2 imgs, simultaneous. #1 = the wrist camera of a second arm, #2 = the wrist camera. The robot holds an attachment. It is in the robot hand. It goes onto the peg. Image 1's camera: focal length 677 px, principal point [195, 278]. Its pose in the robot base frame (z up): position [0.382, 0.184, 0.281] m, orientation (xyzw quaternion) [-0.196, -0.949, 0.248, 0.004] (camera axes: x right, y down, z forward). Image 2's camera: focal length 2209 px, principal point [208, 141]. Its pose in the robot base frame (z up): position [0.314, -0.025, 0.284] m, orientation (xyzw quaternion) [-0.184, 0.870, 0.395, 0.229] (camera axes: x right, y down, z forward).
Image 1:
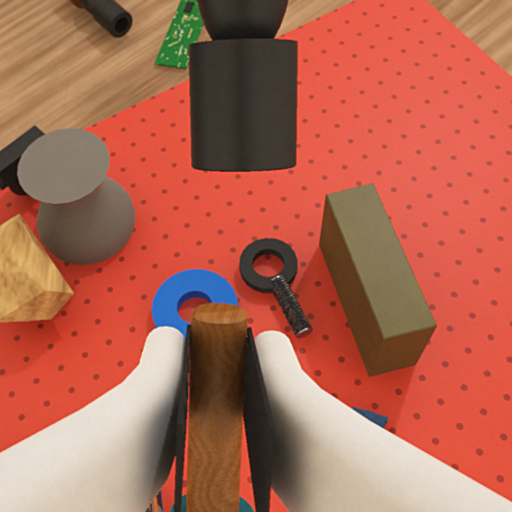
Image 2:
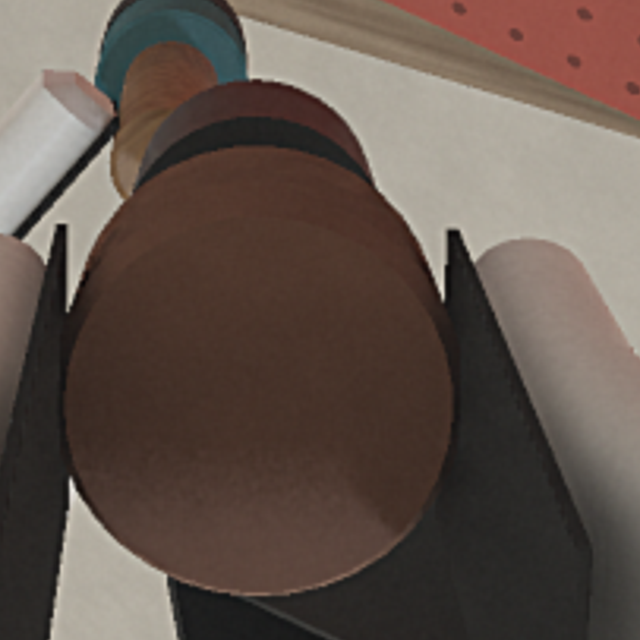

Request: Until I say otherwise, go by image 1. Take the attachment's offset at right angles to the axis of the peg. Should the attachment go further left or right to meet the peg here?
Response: left

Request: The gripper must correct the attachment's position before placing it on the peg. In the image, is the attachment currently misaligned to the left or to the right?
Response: To the right

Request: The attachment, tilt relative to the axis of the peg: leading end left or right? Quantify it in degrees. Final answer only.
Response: right, 3 degrees

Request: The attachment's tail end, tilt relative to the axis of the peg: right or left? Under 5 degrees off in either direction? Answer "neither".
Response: neither

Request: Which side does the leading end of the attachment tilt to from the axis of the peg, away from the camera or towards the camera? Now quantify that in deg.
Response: towards, 1 degree

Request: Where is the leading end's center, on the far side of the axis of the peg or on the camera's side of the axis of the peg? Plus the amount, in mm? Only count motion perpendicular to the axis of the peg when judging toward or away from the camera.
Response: far side, 7.2 mm

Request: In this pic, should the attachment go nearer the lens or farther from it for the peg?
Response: Nearer
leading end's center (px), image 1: [243, 166]
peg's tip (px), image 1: [219, 310]
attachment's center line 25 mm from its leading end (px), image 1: [242, 19]
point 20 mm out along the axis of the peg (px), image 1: [223, 200]
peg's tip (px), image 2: [166, 166]
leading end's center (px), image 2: [254, 196]
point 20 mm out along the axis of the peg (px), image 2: [162, 216]
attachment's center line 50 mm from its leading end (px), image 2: [257, 349]
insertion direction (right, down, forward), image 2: [0.00, -0.20, 0.98]
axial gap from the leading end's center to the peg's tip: 25.1 mm
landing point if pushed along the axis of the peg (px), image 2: [247, 135]
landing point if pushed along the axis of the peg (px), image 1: [238, 299]

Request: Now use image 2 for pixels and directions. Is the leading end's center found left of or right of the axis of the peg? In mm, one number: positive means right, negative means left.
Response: 7.4

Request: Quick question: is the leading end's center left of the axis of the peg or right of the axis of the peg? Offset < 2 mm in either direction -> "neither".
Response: right

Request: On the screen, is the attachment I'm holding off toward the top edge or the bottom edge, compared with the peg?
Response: top

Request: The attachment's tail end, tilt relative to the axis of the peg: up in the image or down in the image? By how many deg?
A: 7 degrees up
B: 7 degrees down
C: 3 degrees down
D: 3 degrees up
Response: D

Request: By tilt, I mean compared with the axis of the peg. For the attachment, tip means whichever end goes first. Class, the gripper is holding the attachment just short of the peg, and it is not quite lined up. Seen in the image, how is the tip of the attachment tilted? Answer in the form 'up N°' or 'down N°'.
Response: down 3°
